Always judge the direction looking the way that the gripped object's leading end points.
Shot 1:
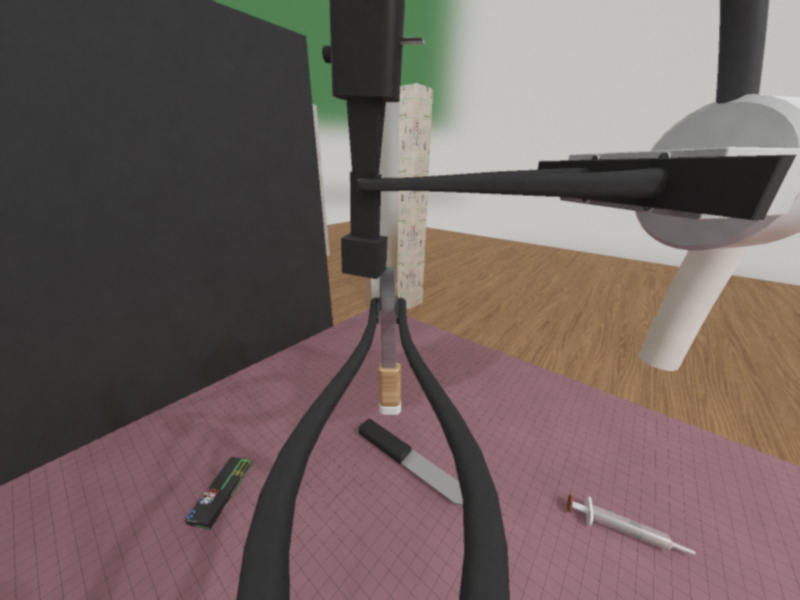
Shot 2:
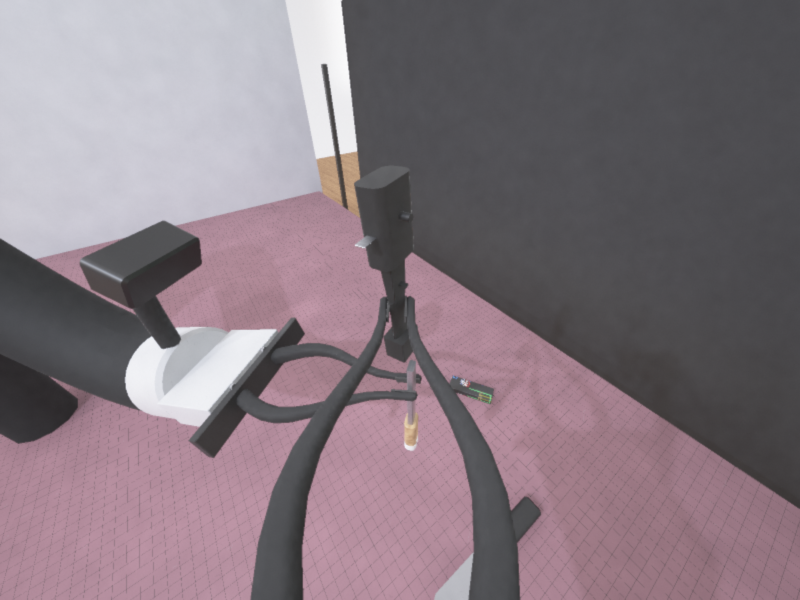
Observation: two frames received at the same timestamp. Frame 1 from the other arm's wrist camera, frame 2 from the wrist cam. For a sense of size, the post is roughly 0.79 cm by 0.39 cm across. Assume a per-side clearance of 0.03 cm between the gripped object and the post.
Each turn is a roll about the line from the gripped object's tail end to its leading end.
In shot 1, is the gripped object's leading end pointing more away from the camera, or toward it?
Away

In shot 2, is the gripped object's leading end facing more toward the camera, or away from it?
Away

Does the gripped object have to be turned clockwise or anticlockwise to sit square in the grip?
Anticlockwise

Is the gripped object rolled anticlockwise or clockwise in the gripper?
Clockwise
